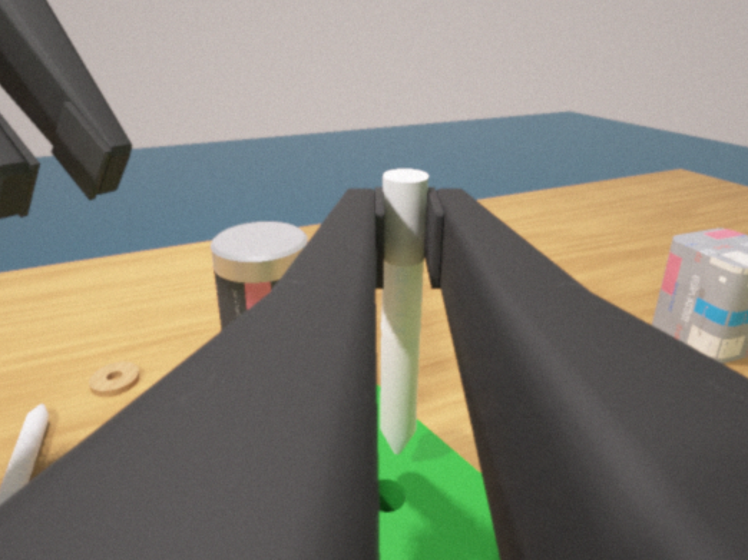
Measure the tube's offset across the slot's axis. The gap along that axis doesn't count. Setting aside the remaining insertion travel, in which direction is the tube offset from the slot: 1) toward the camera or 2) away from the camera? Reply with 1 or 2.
2
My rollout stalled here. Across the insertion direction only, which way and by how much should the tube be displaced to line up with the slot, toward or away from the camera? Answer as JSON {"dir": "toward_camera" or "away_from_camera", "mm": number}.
{"dir": "toward_camera", "mm": 8}
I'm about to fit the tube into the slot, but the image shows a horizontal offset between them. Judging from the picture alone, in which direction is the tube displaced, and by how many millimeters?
Right, 3 mm.
